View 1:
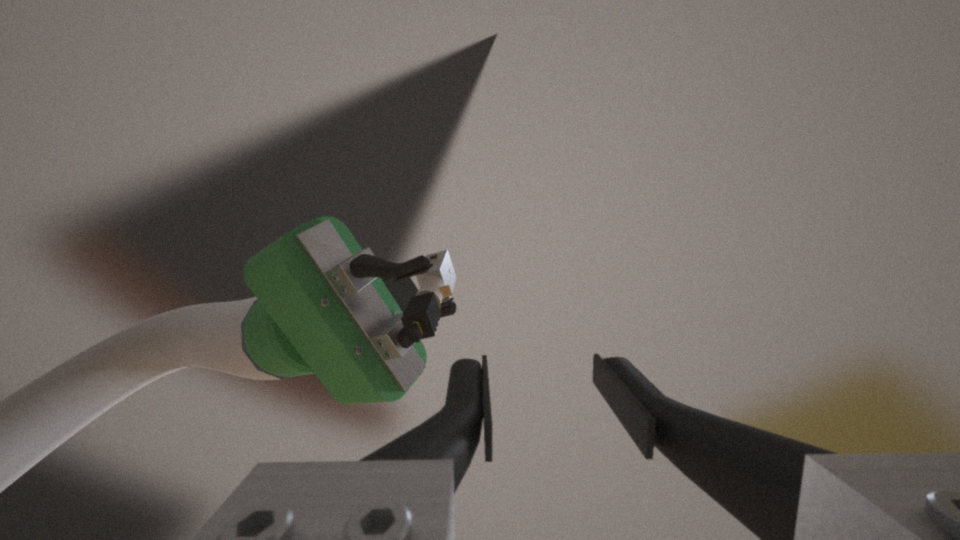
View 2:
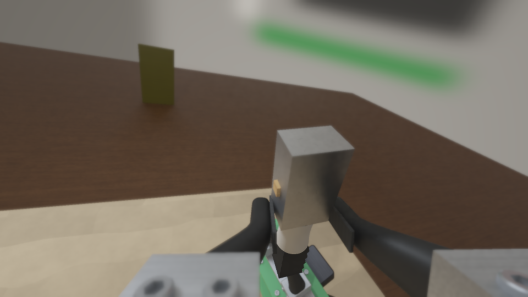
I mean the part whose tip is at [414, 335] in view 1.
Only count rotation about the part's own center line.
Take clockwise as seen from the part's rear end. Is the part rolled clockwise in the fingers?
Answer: no
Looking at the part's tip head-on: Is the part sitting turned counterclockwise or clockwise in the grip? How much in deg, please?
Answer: 13° clockwise
